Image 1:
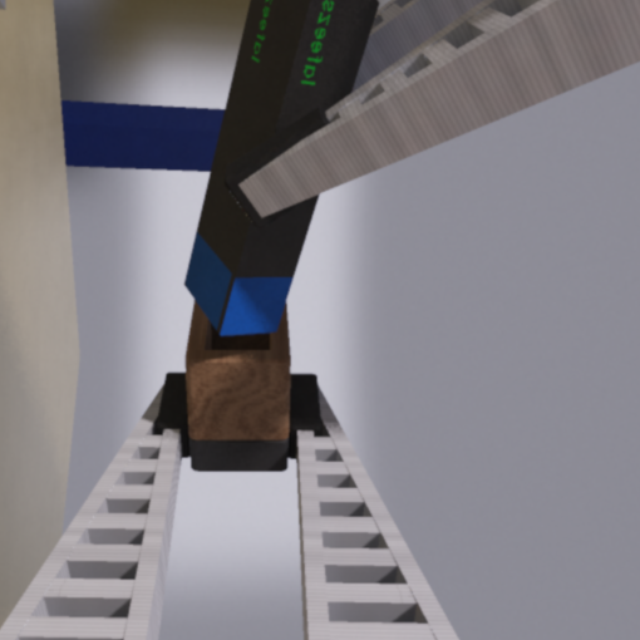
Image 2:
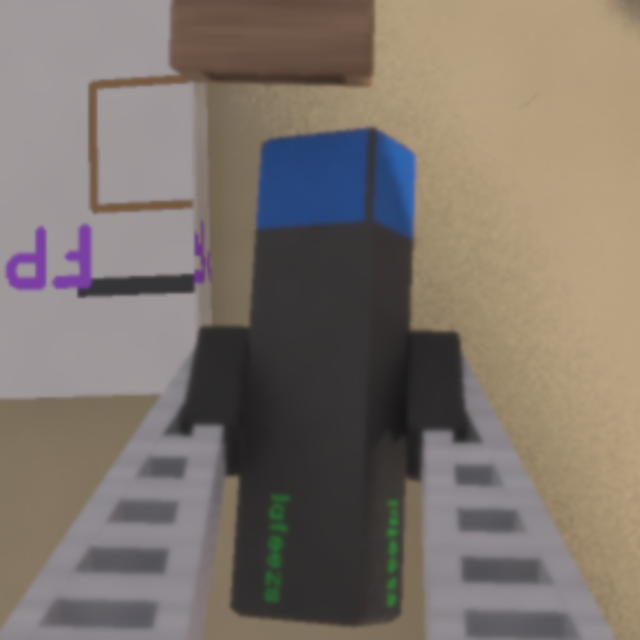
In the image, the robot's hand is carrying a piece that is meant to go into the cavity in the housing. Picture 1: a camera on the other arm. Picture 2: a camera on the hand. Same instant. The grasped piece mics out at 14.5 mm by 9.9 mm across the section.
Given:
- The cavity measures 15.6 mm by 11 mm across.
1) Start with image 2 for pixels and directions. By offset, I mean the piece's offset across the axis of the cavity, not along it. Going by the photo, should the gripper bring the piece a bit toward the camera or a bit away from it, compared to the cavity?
A bit toward the camera, 1 mm.
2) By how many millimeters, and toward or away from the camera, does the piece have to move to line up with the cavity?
1 mm toward the camera.
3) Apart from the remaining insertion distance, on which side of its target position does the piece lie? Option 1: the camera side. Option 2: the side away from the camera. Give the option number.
2
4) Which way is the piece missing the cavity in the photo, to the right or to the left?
It's missing it to the right.
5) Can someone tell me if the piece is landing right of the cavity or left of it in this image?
It's landing right of it.
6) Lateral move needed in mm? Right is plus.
-7 mm
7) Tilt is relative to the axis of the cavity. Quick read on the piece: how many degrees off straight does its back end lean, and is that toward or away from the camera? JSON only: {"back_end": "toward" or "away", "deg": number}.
{"back_end": "toward", "deg": 14}
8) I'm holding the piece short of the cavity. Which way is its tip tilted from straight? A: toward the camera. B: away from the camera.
B
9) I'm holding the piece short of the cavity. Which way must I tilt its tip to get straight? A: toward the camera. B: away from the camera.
A
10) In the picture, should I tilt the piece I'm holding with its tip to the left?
Yes
